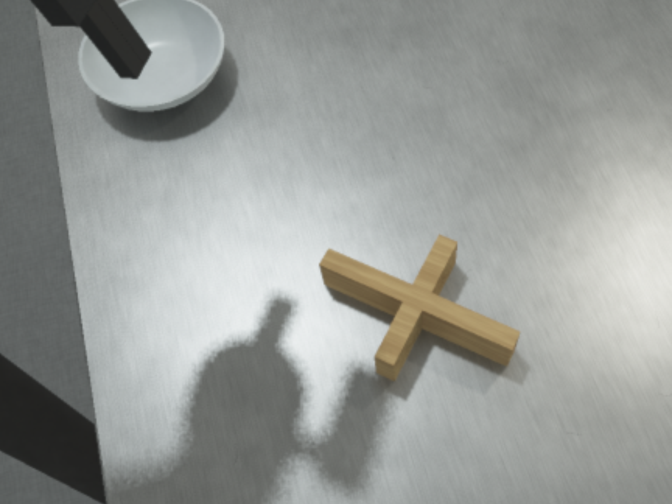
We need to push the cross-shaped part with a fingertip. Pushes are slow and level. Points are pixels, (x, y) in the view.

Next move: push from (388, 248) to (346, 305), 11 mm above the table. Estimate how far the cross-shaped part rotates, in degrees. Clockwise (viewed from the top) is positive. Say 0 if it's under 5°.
-28

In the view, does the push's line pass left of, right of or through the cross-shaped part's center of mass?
Left of it

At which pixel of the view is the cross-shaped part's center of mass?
(417, 306)
